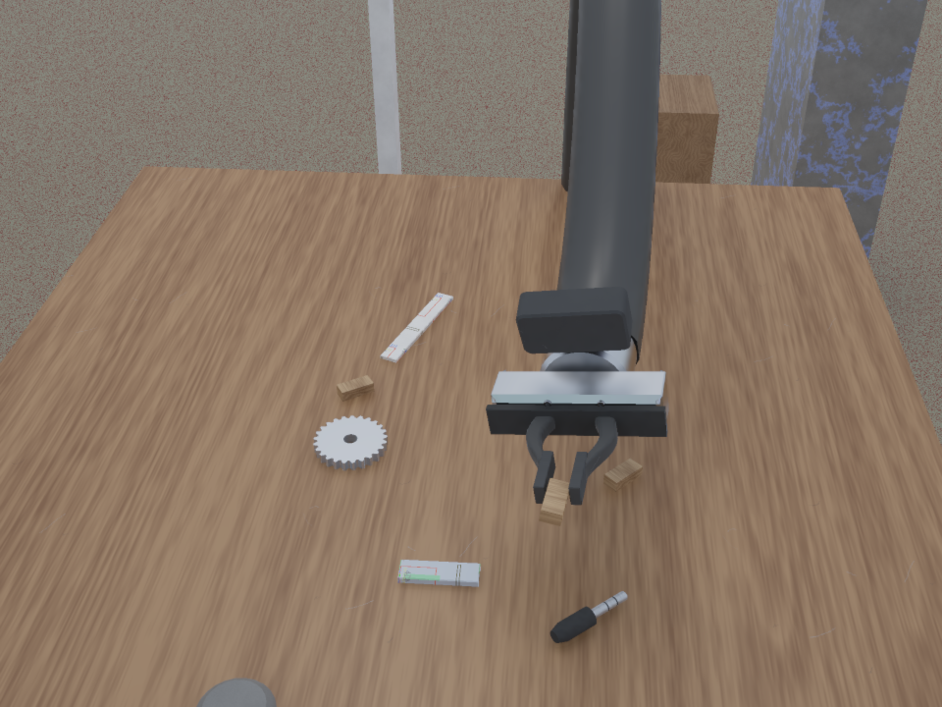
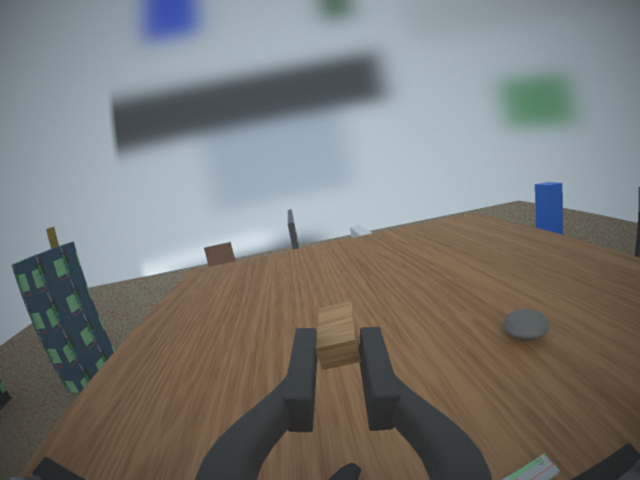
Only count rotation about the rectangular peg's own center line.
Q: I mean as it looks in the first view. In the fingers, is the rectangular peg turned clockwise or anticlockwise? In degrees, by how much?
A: 15° clockwise
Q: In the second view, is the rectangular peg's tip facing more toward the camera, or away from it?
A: away
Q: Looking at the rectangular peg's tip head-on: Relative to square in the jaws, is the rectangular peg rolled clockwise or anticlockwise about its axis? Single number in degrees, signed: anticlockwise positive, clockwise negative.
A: -15
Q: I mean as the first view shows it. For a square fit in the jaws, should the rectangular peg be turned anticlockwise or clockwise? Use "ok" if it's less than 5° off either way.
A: anticlockwise
